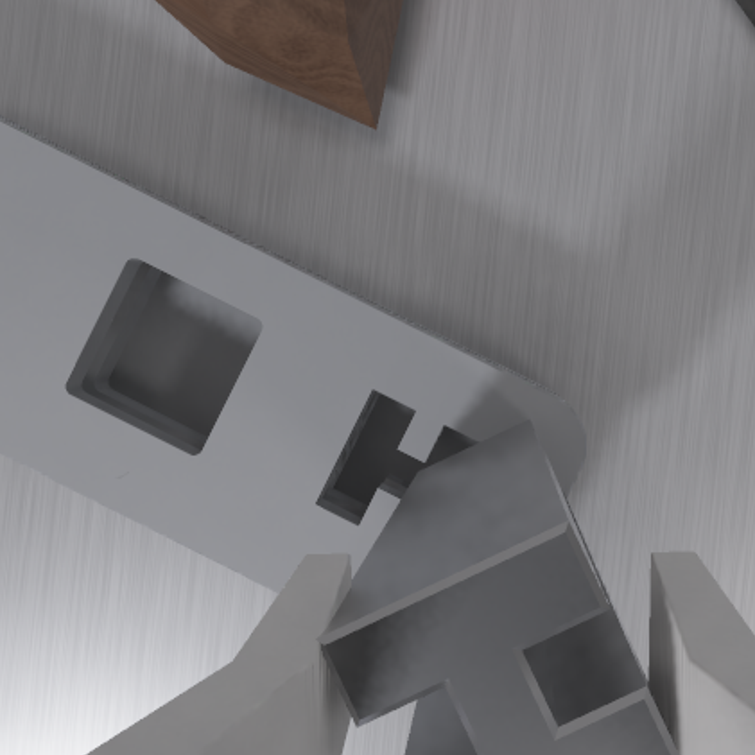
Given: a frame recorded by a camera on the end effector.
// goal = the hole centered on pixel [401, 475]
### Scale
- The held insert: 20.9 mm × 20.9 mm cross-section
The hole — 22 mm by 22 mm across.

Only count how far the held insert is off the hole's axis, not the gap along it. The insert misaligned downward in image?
Yes
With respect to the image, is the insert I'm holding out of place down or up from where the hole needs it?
down
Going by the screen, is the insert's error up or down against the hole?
The error is down on the screen.
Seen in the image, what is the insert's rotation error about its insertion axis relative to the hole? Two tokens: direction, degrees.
clockwise 38
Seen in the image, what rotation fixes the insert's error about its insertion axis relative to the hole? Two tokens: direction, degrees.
anticlockwise 38
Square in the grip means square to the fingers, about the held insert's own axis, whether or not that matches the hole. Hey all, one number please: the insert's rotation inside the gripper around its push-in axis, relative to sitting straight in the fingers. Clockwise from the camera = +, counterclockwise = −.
-25°
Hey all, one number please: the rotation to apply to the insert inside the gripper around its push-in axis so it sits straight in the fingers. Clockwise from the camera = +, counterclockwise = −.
25°
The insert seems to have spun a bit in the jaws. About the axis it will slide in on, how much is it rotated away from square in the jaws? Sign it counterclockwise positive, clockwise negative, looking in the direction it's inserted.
25°
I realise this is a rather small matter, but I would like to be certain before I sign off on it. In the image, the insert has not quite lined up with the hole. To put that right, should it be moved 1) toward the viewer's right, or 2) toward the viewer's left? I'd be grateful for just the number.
2
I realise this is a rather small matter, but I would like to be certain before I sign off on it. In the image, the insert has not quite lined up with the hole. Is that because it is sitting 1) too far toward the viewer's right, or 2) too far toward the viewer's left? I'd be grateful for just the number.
1
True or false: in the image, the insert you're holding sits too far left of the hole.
False
